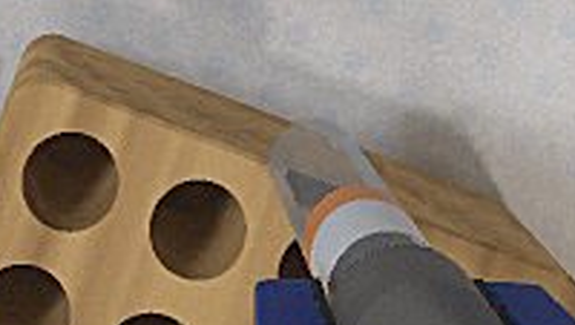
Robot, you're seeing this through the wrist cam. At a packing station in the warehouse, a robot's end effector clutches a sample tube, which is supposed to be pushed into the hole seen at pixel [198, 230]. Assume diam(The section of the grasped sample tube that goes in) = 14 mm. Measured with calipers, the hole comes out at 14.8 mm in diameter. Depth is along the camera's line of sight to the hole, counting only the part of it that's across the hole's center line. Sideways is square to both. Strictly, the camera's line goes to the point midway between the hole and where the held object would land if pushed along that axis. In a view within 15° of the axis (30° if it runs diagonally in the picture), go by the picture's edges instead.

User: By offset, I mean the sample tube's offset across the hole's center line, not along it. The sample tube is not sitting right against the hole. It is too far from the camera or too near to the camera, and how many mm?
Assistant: Too near to the camera, by 3 mm.
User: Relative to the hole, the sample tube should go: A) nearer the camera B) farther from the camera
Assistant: B
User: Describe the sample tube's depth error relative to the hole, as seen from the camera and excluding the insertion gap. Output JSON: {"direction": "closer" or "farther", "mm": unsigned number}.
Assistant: {"direction": "closer", "mm": 3}
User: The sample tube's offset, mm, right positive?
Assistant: 20 mm
